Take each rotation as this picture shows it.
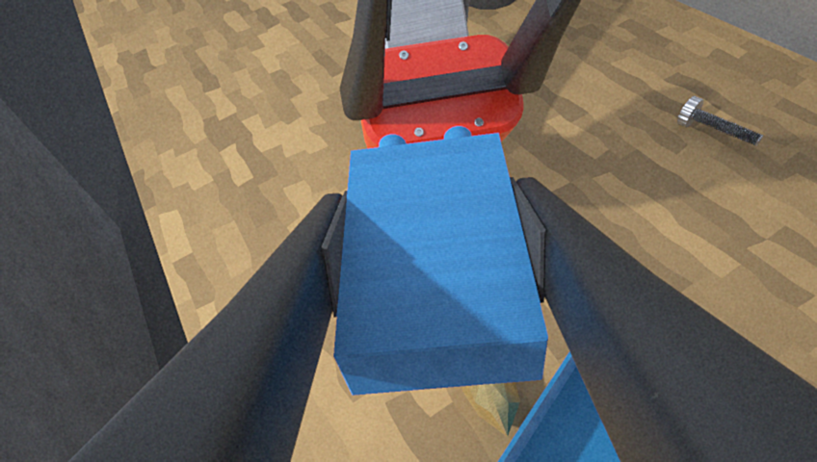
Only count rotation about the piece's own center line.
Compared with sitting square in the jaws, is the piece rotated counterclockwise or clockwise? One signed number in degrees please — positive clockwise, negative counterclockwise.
-2
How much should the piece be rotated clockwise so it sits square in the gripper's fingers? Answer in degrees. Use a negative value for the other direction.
2
